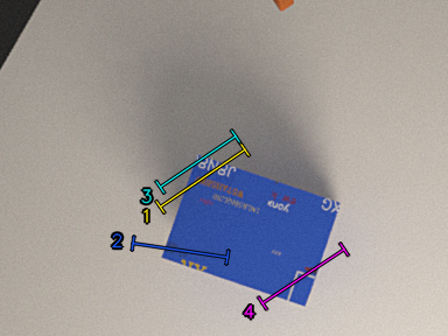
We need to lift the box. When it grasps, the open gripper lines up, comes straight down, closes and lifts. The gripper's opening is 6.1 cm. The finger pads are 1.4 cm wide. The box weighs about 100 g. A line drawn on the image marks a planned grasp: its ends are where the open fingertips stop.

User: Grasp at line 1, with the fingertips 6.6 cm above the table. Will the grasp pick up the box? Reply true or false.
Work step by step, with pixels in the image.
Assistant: Open fingertips: (160, 206) and (244, 149)
Way in: clear.
The fingers overlap it by 0.5 cm from their tips.
They meet a corner or a slope.
That's too steep for friction to hold.
Answer: false
